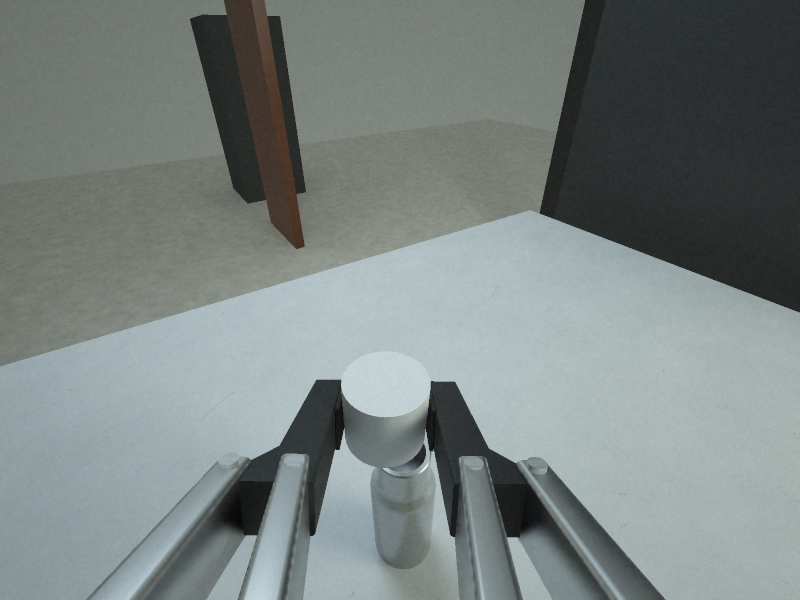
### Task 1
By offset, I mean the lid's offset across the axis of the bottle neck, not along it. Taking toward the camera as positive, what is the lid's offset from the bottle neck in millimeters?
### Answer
6.8 mm
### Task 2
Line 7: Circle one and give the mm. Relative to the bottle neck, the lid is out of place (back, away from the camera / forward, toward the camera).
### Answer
Forward, toward the camera, 6.8 mm
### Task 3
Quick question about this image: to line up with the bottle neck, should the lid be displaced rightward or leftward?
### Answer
It should be displaced rightward.
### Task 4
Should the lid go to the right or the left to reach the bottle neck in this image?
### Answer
The right
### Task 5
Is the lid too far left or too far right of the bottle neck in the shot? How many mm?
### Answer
Left, 6.8 mm
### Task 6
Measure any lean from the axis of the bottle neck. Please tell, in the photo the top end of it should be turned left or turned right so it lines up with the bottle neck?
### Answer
left
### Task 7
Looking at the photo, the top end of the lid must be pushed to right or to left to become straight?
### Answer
left
